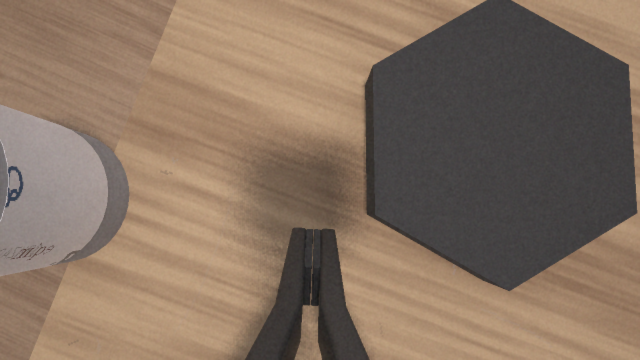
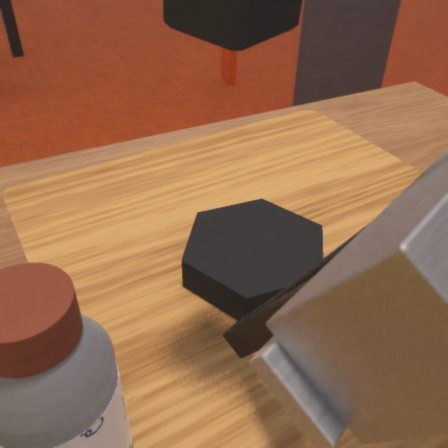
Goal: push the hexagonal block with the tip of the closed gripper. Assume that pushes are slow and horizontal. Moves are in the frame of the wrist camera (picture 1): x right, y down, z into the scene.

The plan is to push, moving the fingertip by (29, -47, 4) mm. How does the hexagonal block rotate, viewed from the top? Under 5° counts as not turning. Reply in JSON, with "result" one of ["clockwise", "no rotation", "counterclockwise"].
{"result": "clockwise"}
